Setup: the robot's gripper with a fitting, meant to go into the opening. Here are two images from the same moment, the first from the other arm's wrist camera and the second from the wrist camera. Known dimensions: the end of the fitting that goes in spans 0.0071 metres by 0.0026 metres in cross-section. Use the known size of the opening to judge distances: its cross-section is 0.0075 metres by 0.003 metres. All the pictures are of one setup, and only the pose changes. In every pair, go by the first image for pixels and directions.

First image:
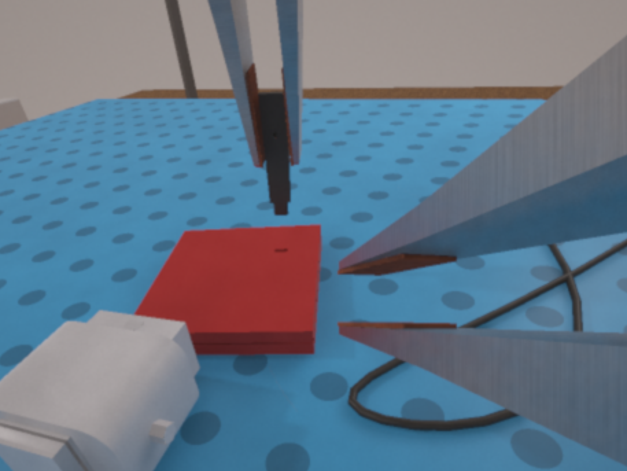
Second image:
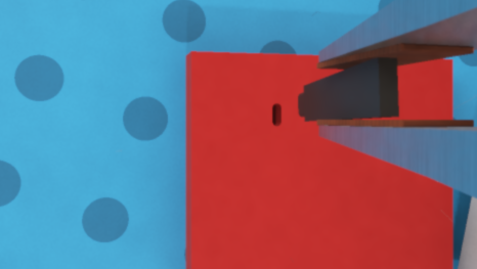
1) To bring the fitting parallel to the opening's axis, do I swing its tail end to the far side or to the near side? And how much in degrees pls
1 degree to the near side
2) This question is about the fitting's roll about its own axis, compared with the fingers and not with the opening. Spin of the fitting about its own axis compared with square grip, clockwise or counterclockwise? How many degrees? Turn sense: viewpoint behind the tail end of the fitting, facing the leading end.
1 degree counterclockwise
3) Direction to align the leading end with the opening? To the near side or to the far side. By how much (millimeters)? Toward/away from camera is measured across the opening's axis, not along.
2 mm to the far side
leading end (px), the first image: (281, 214)
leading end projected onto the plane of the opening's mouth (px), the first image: (285, 251)
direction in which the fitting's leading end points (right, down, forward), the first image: [0.05, 0.79, 0.61]

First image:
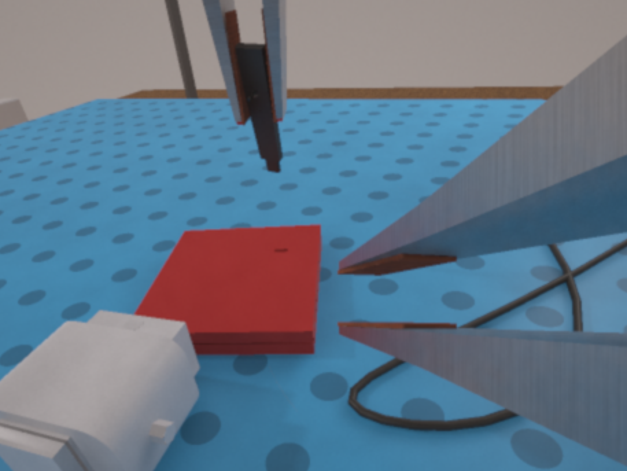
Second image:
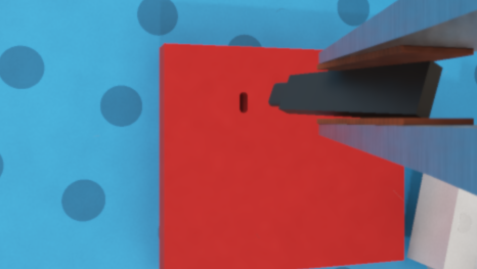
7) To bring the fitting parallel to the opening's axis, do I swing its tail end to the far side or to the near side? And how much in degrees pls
16 degrees to the far side
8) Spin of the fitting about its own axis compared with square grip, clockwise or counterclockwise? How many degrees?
21 degrees clockwise
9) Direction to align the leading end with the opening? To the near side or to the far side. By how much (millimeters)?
3 mm to the near side
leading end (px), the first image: (274, 170)
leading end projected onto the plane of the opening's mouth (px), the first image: (283, 247)
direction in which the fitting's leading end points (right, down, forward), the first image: [0.14, 0.57, 0.81]

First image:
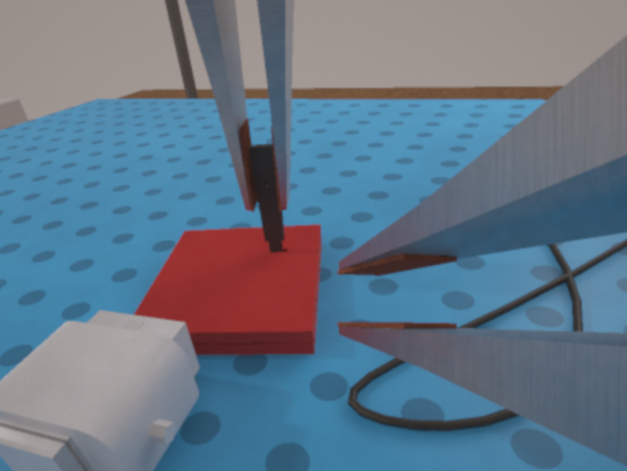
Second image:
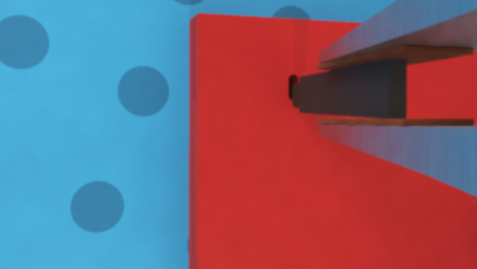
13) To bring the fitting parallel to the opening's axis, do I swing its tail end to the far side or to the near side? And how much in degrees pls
0 degrees
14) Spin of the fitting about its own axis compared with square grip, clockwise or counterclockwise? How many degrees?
0 degrees
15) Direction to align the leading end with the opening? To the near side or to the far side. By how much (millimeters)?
0 mm
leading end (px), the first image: (276, 251)
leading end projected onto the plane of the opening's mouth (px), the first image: (276, 251)
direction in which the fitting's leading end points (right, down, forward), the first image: [0.10, 0.78, 0.62]

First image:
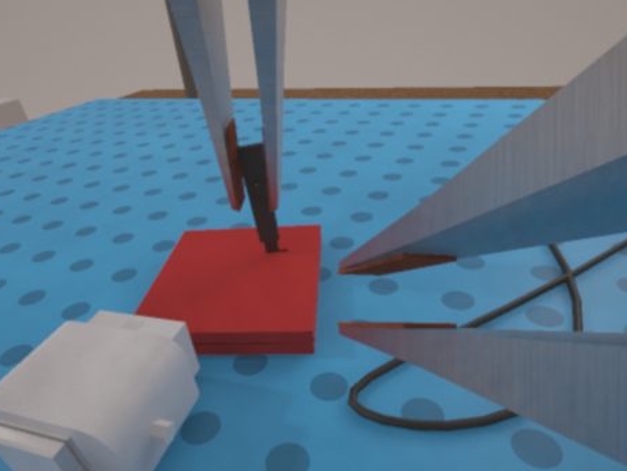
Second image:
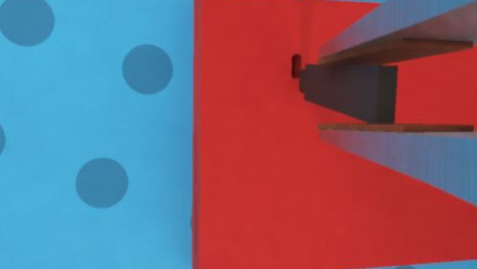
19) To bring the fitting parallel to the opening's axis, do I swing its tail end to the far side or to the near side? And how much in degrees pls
4 degrees to the near side
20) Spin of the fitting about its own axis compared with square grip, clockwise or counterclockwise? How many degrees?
0 degrees
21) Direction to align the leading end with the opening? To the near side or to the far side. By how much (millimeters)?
1 mm to the far side
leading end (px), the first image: (272, 251)
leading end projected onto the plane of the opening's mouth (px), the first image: (272, 252)
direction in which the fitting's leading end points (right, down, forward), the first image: [0.17, 0.81, 0.56]

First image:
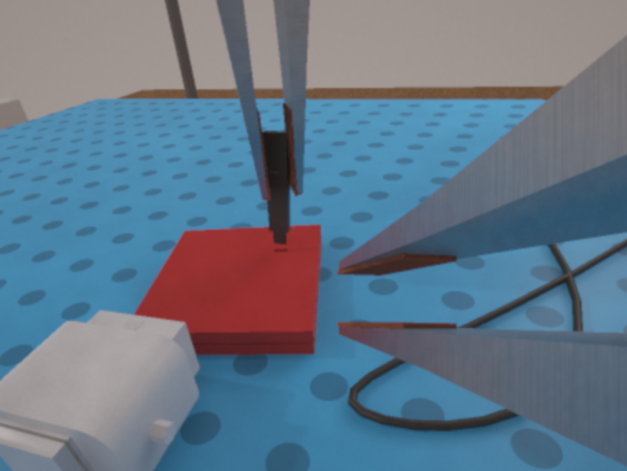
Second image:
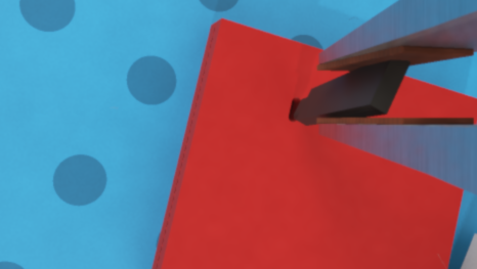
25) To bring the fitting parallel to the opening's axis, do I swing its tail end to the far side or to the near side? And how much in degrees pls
4 degrees to the near side
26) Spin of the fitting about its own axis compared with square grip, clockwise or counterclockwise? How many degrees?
29 degrees clockwise
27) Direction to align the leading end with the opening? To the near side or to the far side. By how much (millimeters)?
0 mm
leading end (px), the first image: (280, 243)
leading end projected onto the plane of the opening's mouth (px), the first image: (280, 250)
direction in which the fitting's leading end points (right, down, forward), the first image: [0.02, 0.83, 0.55]
